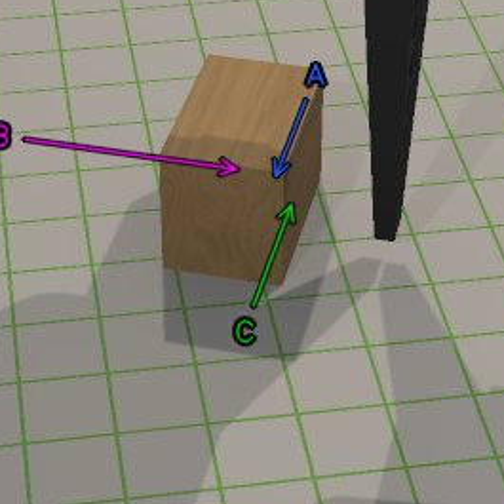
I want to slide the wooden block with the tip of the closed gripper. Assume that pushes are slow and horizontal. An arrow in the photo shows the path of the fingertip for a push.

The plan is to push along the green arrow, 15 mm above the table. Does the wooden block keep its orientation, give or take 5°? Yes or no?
No
